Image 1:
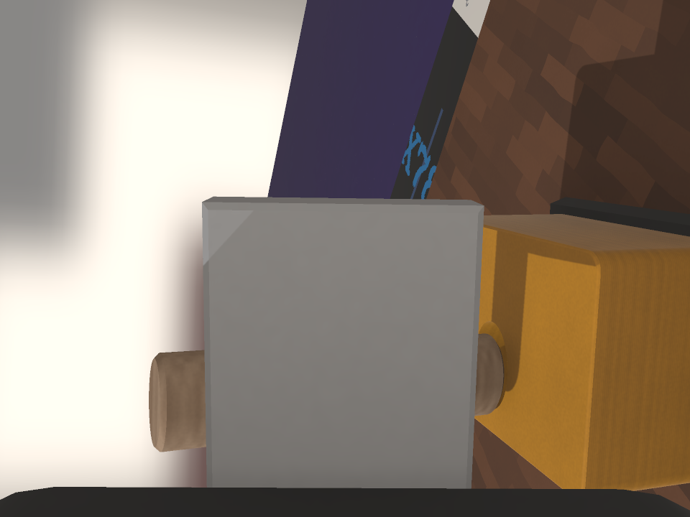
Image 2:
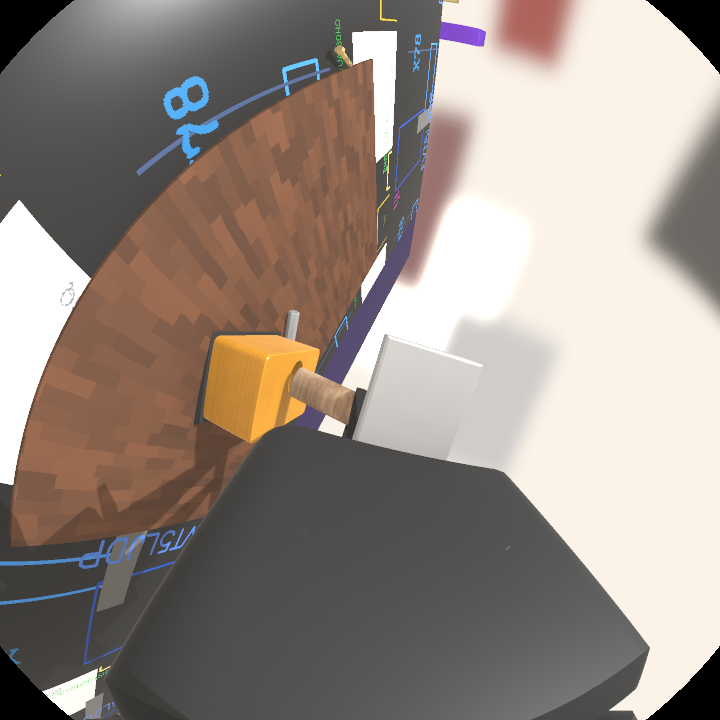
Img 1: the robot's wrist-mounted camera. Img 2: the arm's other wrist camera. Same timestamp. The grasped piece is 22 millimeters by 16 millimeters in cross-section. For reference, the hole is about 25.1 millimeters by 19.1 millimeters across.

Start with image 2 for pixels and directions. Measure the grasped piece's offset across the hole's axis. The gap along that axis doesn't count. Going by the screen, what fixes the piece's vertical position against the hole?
Bring it higher

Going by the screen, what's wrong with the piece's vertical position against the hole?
It's low

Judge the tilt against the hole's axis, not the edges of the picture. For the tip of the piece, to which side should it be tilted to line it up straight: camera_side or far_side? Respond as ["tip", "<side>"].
["tip", "camera_side"]

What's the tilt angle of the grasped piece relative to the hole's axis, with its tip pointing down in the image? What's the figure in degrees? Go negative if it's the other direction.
-5

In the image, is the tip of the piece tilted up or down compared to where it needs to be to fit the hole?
up

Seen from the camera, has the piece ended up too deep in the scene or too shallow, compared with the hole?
Too shallow

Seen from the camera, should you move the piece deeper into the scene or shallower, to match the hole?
Deeper
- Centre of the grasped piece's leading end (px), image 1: (488, 373)
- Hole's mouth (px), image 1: (490, 365)
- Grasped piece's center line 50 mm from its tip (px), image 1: (316, 388)
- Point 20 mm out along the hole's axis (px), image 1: (424, 370)
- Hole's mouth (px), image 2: (295, 377)
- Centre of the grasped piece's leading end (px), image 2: (296, 381)
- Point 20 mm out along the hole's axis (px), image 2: (320, 386)
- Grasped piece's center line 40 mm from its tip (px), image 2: (346, 406)
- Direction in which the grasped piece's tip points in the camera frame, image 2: [-0.87, -0.36, 0.32]
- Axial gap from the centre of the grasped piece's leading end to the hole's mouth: 4.7 mm
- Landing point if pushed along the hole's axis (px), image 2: (290, 379)
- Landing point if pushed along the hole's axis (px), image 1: (504, 372)
